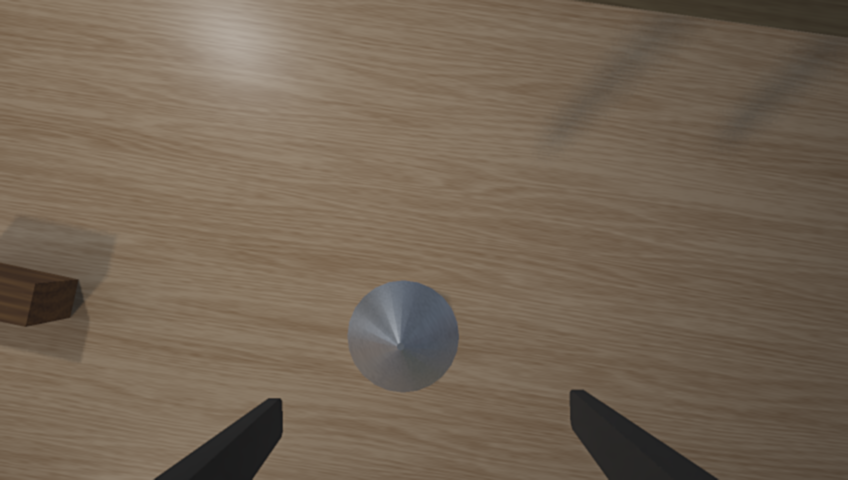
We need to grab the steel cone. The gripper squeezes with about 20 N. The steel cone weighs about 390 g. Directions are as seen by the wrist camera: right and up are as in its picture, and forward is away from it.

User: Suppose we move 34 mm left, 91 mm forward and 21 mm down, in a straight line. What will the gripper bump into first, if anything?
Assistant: Nothing
